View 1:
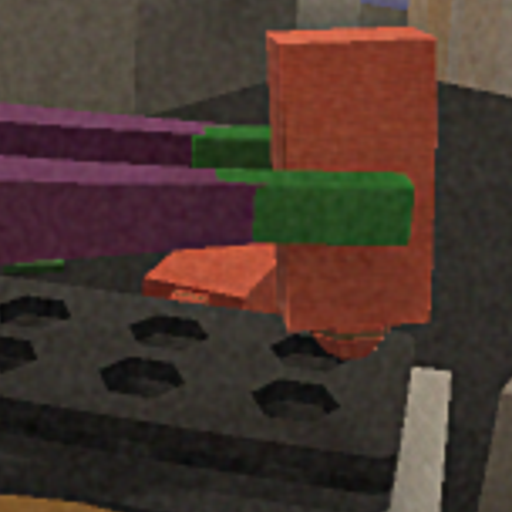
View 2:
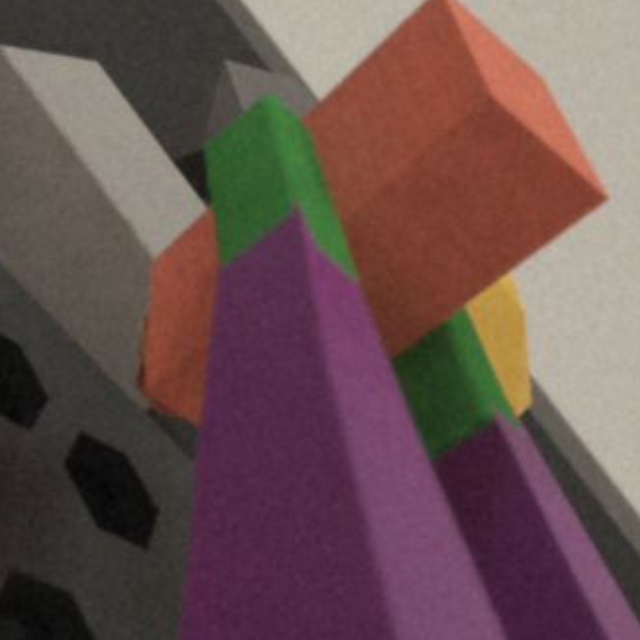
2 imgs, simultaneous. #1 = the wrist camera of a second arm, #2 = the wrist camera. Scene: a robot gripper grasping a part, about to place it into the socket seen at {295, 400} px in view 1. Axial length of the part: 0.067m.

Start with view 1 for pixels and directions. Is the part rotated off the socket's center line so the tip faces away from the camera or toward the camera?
Toward
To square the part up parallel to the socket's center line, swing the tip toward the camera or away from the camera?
Away
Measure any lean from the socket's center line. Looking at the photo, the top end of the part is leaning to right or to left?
left
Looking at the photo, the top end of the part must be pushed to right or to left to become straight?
right
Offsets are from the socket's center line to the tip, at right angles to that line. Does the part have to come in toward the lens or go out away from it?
in
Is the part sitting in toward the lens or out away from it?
out
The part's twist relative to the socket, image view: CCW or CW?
CCW
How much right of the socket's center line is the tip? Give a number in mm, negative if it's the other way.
11
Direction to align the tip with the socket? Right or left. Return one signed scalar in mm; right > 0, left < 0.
-11
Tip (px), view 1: [350, 350]
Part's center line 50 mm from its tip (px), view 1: [350, 120]
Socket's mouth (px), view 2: [112, 489]
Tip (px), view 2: [159, 390]
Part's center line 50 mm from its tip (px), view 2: [411, 176]
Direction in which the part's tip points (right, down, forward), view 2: [-0.63, 0.61, 0.47]
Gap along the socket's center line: 11 mm
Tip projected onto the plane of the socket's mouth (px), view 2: [106, 431]
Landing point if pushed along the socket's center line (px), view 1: [345, 396]
